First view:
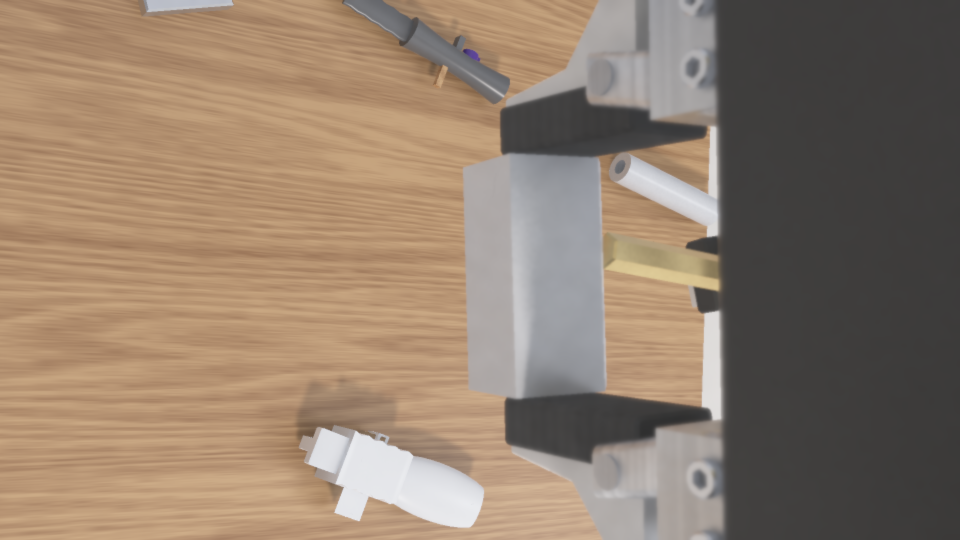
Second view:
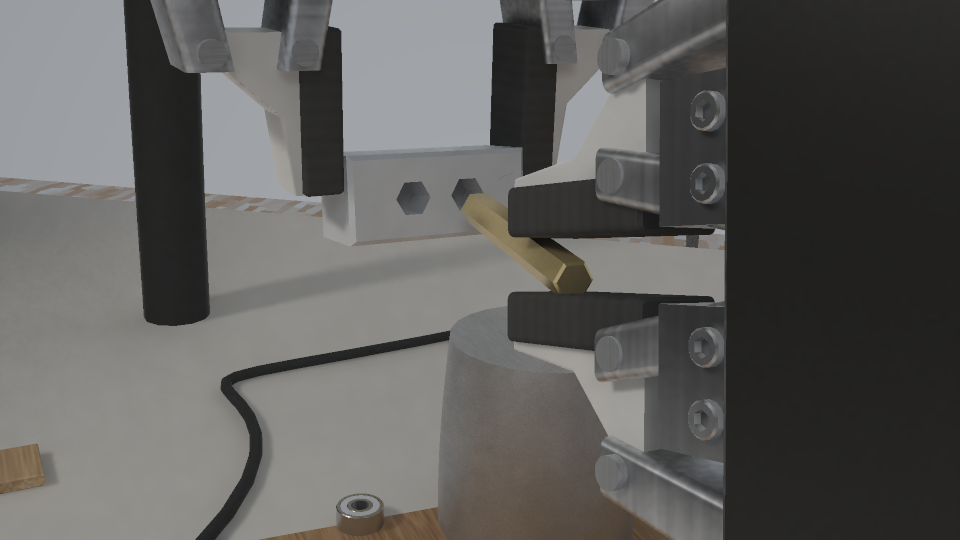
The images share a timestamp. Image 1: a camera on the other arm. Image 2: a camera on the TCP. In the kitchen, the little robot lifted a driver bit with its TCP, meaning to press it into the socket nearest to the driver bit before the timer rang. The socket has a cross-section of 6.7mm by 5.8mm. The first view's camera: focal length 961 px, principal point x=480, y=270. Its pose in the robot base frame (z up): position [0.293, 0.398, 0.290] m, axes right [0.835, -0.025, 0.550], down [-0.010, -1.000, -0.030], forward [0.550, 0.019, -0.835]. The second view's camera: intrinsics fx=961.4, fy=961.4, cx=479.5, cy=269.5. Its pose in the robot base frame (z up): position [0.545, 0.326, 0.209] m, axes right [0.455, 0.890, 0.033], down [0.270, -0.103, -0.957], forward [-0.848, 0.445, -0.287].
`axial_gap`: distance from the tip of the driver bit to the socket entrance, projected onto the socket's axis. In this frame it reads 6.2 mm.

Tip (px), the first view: x=604, y=250
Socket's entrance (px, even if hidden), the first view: x=577, y=241
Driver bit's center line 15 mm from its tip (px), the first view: x=669, y=263
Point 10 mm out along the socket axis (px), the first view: x=629, y=241
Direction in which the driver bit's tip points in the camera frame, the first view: [-0.82, -0.14, -0.55]
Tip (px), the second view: x=477, y=207
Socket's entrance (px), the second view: x=467, y=194
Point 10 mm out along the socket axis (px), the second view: x=492, y=198
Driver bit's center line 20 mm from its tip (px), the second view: x=516, y=237
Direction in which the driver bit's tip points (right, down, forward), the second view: [-0.32, -0.30, 0.90]
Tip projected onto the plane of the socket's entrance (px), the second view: x=461, y=204
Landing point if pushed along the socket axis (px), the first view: x=571, y=250
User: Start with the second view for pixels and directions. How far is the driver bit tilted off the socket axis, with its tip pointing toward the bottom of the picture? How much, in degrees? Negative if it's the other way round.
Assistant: -10.0
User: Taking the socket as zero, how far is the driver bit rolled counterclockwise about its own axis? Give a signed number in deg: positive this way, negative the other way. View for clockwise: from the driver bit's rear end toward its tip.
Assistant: 0.6
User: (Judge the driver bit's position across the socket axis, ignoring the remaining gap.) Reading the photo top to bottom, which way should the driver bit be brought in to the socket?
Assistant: Toward the top
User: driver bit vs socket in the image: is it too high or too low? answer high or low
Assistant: low
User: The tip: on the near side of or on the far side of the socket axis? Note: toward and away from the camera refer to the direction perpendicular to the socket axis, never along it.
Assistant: Near side
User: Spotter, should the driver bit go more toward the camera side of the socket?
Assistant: No
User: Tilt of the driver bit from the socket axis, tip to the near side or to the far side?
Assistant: Far side
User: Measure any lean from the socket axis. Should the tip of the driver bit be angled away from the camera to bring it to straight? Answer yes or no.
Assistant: no
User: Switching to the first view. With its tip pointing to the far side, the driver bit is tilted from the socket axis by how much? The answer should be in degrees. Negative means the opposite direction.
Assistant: -7.9
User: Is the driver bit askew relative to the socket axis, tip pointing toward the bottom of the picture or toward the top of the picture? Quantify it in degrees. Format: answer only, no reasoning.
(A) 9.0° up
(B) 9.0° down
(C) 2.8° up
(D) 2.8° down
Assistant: A
